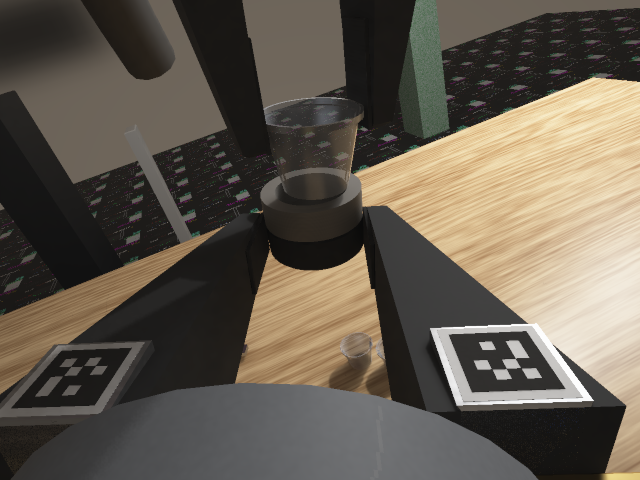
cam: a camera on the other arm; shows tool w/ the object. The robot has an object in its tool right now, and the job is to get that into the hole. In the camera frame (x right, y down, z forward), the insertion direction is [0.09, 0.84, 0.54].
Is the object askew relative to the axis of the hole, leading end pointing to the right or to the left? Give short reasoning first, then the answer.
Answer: Leading end at (316, 185)
20 mm back along its center line: (311, 127)
If it were straight, that would be at (309, 128)
The difference has a component of 1.7 px to the right
At about 3.14 px/mm, that's 1.7 / 3.14 = 0.5 mm
Its rear end leans asin(0.5 / 20) = 1° that way, so its leading end points to the left
=> Left
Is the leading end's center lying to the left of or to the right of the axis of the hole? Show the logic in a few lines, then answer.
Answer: Leading end at (316, 185), hole at (310, 188)
Gap along the axis ≈ 3.0 mm
Pushed straight in, it lands at (316, 193)
Its miss has a component of 5.6 px to the right
Scale that way ≈ 2.84 px/mm
Offset = 5.6 / 2.84 = 2.0 mm
=> Right
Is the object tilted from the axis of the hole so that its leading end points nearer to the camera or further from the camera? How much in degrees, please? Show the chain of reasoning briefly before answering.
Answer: Leading end at (316, 185)
20 mm back along its center line: (311, 127)
If it were straight, that would be at (309, 128)
The difference has a component of 0.2 px further from the camera
At about 0.98 px/mm, that's 0.2 / 0.98 = 0.2 mm
Its rear end leans asin(0.2 / 20) = 1° that way, so its leading end points nearer to the camera
=> 1° nearer
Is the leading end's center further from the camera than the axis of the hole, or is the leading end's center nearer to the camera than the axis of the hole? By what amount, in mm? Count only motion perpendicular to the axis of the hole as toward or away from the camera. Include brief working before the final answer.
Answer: Leading end at (316, 185), hole at (310, 188)
Gap along the axis ≈ 3.0 mm
Pushed straight in, it lands at (316, 193)
Its miss has a component of 5.6 px nearer to the camera
Scale that way ≈ 1.25 px/mm
Offset = 5.6 / 1.25 = 4.5 mm
=> 4.5 mm nearer
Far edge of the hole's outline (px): (309, 173)
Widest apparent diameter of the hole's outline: 73 px
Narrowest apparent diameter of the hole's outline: 32 px
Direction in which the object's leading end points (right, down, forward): [0.07, 0.84, 0.53]
